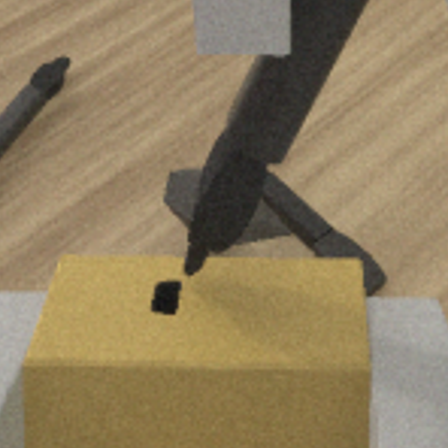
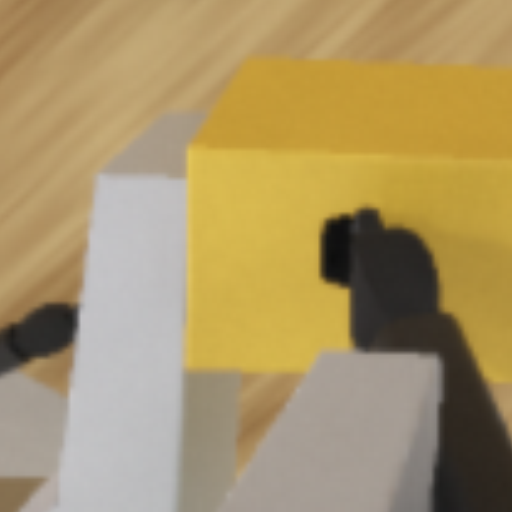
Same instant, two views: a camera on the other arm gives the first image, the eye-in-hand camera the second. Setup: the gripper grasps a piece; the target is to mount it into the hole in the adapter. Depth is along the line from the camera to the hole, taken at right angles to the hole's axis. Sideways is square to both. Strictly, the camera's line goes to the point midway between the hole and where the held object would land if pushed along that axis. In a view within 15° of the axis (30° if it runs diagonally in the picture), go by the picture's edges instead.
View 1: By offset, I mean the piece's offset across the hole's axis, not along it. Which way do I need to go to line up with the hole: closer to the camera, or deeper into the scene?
Closer to the camera.

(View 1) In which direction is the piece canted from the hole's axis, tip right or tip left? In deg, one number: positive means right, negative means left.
-22.3

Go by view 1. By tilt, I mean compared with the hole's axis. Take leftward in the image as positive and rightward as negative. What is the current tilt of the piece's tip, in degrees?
22.3°

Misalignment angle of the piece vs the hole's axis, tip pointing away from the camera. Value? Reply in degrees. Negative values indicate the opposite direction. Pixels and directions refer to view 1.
12.1

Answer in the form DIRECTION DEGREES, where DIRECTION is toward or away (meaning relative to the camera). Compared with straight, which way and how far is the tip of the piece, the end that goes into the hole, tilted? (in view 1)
away 12.1

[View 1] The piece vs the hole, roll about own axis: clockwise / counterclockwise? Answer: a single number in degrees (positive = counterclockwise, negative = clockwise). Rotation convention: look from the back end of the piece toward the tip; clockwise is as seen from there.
-0.8
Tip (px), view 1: (188, 265)
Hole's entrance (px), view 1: (166, 296)
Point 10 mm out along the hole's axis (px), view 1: (165, 205)
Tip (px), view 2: (359, 223)
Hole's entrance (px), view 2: (337, 250)
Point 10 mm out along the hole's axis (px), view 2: (312, 311)
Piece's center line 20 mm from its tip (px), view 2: (425, 383)
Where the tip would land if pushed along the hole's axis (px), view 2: (362, 214)
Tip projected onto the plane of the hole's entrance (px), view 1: (188, 279)

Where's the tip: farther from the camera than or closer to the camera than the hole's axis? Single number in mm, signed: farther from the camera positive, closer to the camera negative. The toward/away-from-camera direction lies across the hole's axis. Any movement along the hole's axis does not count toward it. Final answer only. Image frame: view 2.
-3.6

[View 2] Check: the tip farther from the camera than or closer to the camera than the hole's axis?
Closer
